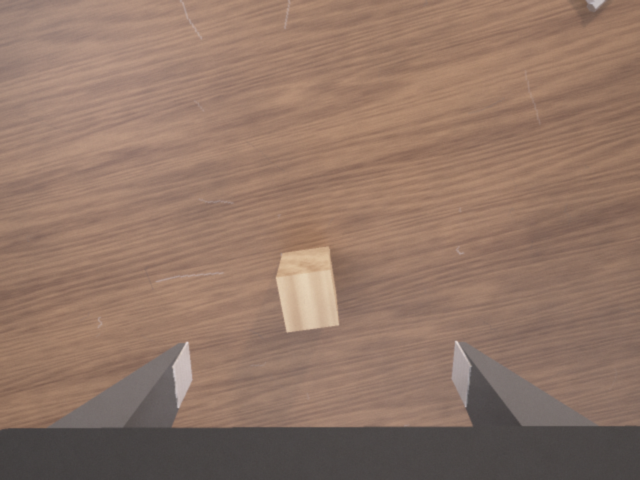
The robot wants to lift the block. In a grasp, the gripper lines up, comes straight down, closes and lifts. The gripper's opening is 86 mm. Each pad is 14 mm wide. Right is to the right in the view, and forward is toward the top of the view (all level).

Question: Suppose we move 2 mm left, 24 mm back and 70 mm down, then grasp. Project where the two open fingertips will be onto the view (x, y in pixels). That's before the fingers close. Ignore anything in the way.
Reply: (231, 324) and (403, 323)

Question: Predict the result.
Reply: It slips out as the fingers close.

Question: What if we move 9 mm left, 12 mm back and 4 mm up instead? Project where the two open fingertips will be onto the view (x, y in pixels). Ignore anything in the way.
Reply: (163, 400) and (427, 399)

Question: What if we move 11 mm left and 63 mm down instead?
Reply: (205, 285) and (389, 284)
